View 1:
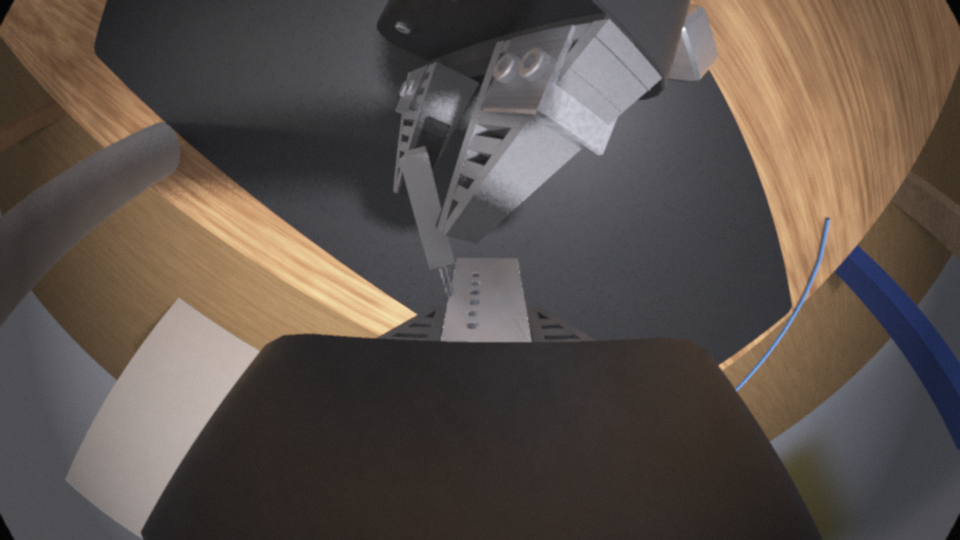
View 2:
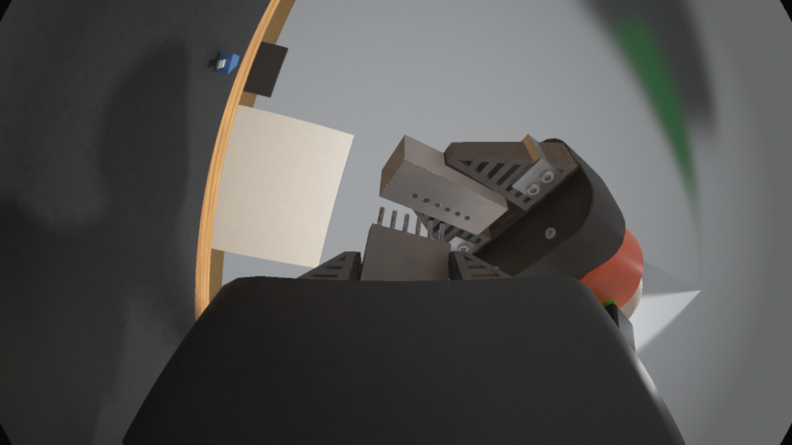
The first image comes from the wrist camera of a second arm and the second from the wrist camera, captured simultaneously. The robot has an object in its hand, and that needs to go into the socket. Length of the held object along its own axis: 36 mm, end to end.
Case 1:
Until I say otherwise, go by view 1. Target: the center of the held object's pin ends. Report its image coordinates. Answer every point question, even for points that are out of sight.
[446, 274]
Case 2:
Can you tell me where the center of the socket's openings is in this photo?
[474, 296]
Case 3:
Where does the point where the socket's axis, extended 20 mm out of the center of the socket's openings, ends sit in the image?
[473, 225]
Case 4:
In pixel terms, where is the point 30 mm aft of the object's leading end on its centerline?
[420, 172]
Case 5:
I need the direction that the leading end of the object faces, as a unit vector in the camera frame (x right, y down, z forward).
[0.20, 0.88, 0.43]
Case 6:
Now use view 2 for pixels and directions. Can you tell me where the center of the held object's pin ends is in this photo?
[413, 216]
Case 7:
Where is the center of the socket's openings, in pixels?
[442, 207]
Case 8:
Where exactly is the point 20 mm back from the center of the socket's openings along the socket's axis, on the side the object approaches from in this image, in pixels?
[446, 249]
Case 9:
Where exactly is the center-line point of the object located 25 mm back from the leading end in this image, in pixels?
[405, 276]
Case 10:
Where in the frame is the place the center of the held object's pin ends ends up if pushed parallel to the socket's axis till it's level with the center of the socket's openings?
[413, 212]
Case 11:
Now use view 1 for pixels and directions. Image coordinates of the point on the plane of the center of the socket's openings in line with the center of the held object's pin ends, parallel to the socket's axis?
[447, 280]
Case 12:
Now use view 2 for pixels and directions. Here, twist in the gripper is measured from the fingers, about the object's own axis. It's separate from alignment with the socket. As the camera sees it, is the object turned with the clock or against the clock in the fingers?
with
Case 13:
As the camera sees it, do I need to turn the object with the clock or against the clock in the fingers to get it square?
against
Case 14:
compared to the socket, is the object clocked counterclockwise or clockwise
counterclockwise
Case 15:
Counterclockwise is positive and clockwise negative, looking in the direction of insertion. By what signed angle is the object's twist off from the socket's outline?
+11°
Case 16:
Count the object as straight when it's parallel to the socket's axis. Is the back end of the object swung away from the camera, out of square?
Yes
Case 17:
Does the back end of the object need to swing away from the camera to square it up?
No
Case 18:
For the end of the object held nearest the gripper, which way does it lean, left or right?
left
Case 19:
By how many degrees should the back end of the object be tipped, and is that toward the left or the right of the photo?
7°, toward the right.
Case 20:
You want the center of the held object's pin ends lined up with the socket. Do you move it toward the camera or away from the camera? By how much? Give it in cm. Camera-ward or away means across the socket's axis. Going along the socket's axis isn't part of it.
toward, 0.18 cm
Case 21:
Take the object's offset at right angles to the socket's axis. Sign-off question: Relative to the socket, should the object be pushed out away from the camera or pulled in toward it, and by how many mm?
In toward the camera, 1.8 mm
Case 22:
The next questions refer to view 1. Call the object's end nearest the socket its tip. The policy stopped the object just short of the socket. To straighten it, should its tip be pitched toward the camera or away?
Its tip should be pitched away from the camera.
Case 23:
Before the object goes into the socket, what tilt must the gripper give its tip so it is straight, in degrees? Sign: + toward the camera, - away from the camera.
-2°
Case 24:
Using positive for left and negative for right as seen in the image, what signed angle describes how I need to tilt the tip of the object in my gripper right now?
11°
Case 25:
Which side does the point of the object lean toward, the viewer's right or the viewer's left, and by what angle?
The viewer's right, 11°
